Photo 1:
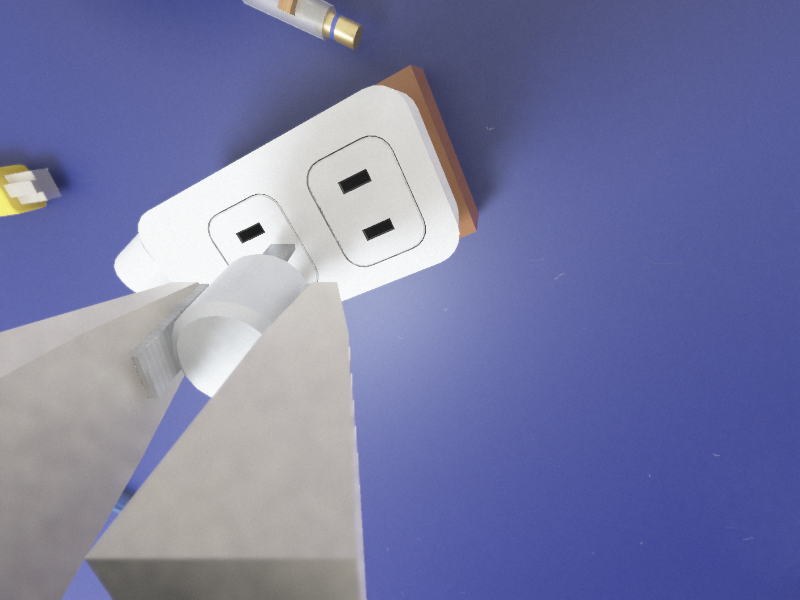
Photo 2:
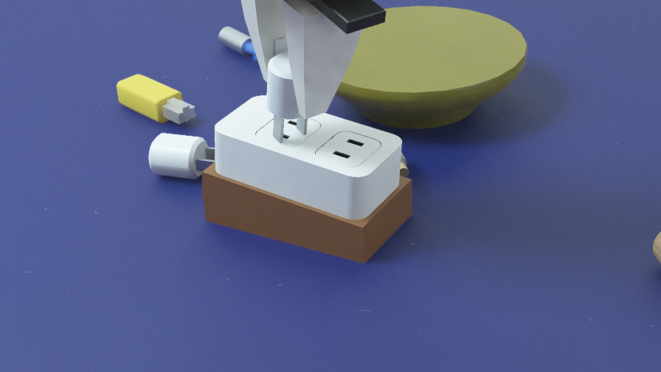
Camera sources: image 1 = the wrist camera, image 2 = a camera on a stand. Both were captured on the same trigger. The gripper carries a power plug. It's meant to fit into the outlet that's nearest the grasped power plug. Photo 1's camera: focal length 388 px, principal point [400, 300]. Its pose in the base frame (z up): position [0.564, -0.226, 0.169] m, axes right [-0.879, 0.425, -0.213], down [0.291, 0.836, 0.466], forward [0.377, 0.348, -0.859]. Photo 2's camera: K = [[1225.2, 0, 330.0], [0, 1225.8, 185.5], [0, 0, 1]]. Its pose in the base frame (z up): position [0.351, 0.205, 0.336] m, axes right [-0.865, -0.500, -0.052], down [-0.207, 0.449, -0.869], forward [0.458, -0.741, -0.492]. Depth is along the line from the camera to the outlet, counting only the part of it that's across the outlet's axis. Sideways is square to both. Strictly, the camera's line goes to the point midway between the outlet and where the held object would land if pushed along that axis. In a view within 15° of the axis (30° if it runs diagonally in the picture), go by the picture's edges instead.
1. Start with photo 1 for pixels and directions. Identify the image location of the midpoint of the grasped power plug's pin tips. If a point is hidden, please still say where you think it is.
[286, 268]
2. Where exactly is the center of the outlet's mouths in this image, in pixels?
[263, 254]
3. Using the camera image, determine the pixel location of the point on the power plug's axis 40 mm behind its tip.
[229, 360]
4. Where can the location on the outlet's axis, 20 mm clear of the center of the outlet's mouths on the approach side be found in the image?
[224, 284]
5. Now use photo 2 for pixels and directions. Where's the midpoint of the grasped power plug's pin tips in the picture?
[289, 135]
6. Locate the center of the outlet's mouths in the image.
[288, 129]
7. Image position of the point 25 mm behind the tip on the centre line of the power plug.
[292, 91]
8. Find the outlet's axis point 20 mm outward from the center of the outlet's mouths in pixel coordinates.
[289, 90]
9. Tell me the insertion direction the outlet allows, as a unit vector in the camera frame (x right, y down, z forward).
[-0.03, 0.84, 0.53]
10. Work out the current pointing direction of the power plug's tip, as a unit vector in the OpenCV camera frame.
[-0.07, 0.77, 0.64]
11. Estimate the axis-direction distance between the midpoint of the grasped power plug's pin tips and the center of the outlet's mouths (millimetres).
0.7 mm
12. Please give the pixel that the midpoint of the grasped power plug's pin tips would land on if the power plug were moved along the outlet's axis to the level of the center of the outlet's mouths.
[289, 137]
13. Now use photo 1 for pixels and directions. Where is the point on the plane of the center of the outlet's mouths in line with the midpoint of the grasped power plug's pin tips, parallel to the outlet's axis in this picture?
[287, 267]
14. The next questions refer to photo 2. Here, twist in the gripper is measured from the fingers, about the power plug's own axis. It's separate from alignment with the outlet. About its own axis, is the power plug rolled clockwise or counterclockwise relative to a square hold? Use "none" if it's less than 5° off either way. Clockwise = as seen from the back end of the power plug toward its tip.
none
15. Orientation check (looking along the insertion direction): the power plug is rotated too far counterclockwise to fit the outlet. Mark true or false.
False
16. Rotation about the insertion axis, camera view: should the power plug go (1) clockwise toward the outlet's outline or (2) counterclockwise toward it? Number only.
2
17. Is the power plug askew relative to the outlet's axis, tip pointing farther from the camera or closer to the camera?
Farther
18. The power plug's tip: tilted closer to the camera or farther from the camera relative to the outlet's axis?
Farther
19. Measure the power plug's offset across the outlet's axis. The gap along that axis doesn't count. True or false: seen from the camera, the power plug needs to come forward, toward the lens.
False
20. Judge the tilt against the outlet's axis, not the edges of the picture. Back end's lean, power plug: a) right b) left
a
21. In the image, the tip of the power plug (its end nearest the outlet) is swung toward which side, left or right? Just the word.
left
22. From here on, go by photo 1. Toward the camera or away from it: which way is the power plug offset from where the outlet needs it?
Toward
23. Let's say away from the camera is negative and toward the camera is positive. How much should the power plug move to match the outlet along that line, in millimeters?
-2.7 mm
